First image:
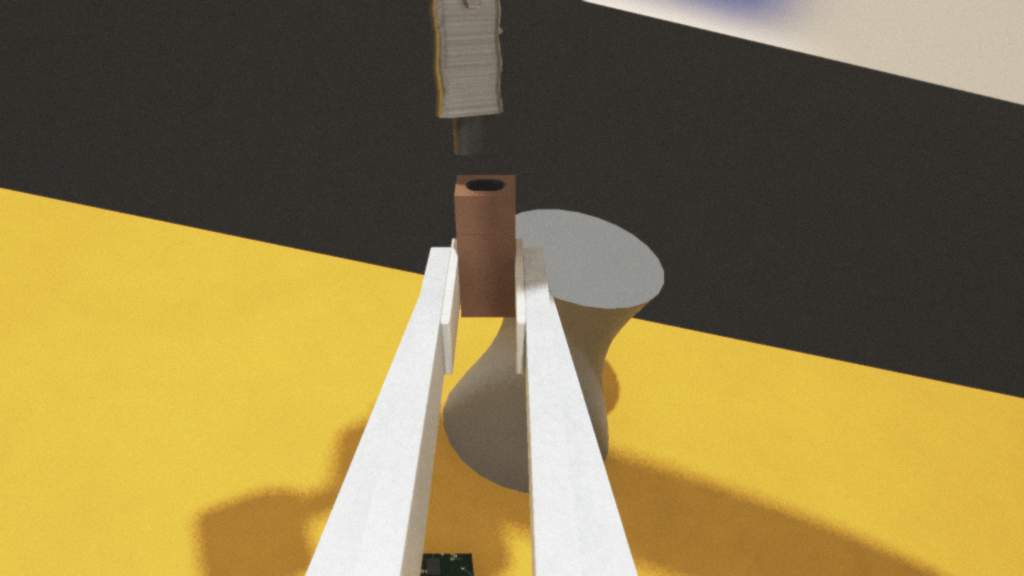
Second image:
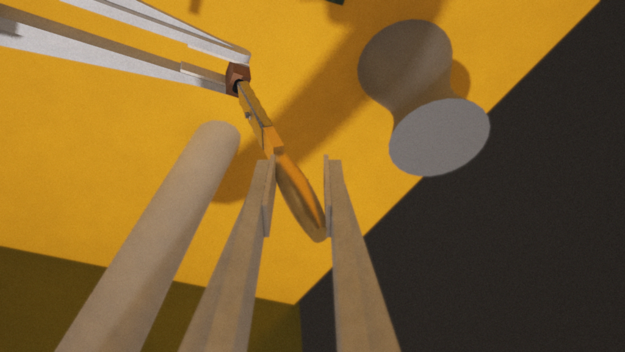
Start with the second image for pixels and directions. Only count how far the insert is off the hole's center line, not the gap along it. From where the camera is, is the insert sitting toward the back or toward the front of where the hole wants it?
front

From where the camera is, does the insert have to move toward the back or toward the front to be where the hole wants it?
back

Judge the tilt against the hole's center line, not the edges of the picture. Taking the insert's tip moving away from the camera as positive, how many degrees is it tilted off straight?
-4°

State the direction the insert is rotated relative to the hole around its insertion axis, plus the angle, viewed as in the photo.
counterclockwise, 24°

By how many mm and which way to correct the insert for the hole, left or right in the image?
0.8 mm left

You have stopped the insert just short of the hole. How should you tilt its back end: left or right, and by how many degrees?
Left, 11°

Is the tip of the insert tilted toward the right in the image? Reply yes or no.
no
